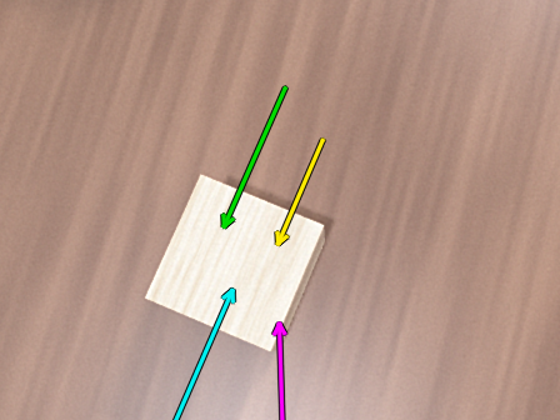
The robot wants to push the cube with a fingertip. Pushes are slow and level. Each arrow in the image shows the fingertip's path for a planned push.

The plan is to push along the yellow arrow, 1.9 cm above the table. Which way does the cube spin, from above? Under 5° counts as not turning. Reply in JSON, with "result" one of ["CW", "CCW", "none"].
{"result": "CW"}
